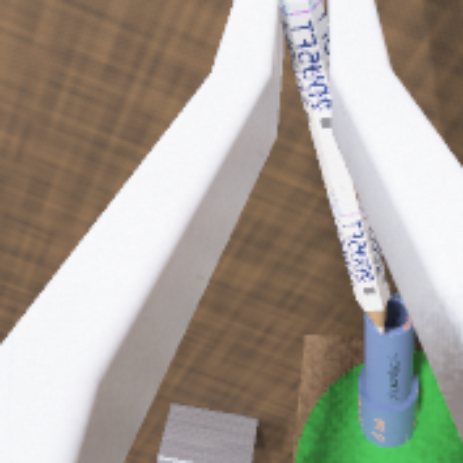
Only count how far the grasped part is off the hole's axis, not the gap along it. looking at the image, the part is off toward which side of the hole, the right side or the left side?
the left side

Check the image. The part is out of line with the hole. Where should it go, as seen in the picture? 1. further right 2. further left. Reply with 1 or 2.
1

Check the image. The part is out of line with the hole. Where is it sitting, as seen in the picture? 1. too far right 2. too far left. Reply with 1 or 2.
2

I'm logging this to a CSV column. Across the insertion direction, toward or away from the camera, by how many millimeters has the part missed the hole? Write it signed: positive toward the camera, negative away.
11.7

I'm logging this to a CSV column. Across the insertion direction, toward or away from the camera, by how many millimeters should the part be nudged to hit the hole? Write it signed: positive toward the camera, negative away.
-11.7

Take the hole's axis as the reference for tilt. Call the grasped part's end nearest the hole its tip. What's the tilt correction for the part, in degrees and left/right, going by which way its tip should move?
9.2° left

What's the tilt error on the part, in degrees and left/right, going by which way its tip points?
9.2° right
